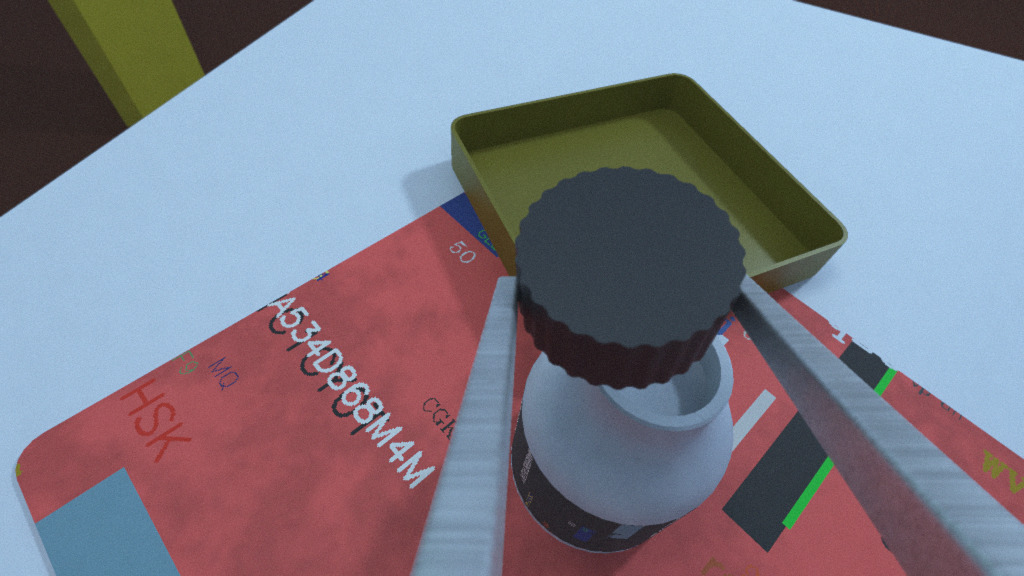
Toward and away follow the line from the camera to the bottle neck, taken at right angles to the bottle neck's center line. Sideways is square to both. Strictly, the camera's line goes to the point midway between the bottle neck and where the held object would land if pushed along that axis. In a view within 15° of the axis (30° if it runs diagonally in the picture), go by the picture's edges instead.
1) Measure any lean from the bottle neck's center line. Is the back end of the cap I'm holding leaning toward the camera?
Yes.
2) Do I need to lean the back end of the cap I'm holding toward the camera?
No.
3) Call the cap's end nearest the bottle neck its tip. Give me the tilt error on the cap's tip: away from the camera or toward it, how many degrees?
Away from the camera, 6°
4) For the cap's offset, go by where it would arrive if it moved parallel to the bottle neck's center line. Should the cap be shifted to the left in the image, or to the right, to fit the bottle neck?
It should be shifted to the right.
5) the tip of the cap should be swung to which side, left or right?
left
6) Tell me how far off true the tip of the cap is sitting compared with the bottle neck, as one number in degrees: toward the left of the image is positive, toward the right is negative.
-5°
